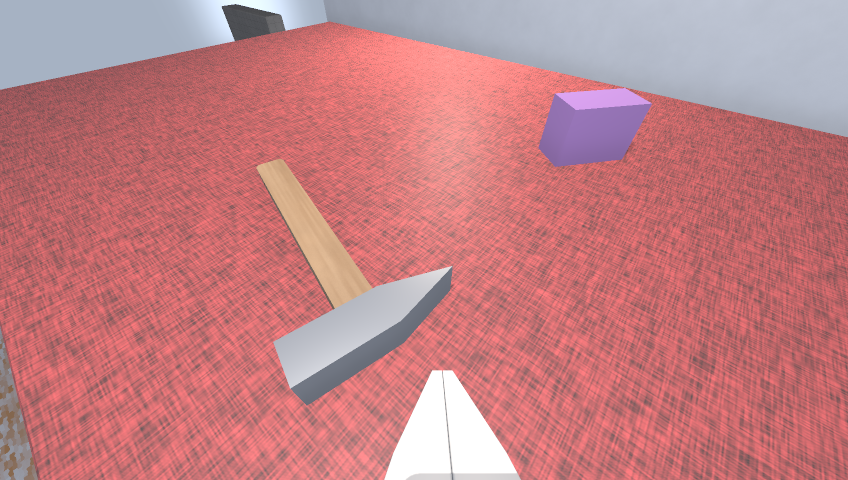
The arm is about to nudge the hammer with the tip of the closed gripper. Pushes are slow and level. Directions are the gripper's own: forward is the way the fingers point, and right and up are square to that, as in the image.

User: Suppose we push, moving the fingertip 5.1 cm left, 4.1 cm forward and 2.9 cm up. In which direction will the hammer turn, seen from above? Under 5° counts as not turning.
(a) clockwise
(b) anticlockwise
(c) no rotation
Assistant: b

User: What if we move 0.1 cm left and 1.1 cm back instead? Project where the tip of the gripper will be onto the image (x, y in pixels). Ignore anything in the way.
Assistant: (441, 392)

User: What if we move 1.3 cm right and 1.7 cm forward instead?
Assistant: (462, 361)
